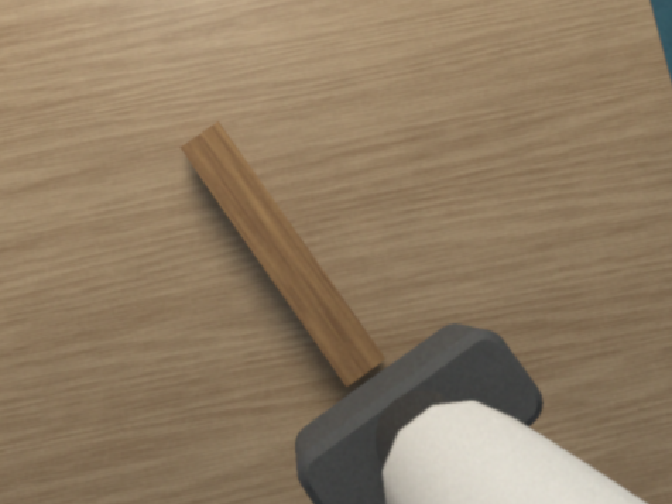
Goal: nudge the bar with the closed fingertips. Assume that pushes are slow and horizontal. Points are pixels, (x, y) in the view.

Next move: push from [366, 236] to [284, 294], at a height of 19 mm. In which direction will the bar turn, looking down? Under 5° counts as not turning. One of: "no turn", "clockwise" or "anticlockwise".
clockwise
